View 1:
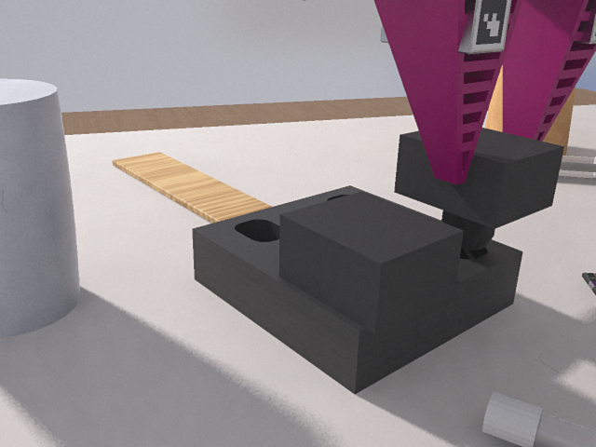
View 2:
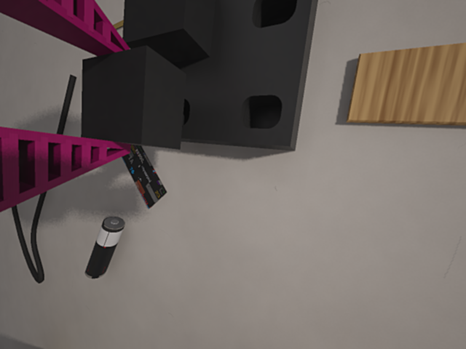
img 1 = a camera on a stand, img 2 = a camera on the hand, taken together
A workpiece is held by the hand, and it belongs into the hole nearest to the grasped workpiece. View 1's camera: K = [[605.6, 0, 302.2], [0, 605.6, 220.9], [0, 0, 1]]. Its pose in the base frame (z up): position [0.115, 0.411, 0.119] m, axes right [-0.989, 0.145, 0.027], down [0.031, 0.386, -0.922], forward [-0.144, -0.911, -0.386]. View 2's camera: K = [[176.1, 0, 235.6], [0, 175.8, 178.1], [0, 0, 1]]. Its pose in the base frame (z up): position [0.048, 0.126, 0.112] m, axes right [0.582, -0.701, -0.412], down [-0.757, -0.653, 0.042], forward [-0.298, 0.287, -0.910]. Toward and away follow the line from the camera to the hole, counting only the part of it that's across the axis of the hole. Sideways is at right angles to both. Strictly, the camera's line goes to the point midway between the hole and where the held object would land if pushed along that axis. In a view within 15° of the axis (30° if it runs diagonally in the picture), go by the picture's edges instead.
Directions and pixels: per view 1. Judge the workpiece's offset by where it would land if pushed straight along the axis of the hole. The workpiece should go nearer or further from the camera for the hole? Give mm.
Nearer, 4 mm.
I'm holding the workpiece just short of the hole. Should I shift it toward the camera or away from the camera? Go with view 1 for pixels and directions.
I should shift it toward the camera.
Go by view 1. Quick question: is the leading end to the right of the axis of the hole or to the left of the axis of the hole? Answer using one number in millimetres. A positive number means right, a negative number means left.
3
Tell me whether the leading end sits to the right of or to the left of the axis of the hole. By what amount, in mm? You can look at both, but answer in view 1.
3 mm right
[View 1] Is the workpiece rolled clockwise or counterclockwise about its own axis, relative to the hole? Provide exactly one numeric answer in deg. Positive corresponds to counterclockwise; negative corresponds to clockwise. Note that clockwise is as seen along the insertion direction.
0
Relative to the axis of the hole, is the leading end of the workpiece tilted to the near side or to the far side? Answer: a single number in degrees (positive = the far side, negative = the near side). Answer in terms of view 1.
-1
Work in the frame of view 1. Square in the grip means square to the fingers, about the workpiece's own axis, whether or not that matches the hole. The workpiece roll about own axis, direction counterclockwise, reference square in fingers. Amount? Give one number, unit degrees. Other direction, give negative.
0
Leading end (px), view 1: [465, 242]
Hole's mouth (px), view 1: [456, 246]
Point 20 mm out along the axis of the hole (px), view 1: [463, 197]
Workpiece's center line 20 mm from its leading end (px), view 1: [472, 193]
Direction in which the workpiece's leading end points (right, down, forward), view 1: [-0.03, 0.93, 0.38]
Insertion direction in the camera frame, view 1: [-0.03, 0.92, 0.39]
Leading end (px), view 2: [175, 120]
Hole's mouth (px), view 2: [176, 112]
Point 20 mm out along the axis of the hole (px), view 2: [149, 101]
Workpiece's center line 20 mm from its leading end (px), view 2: [148, 111]
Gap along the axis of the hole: 0 mm
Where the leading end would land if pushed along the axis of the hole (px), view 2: [175, 120]
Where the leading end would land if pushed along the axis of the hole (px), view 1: [465, 242]
